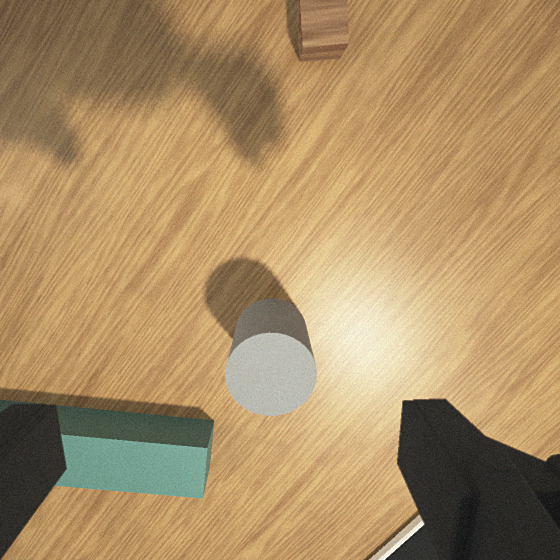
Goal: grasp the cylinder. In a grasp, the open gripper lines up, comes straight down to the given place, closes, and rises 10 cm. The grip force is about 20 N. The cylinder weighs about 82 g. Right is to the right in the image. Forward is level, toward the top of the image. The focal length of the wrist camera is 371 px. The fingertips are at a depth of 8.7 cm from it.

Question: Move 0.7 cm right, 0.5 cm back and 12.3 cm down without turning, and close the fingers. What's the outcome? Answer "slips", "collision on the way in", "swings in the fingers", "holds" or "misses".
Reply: slips
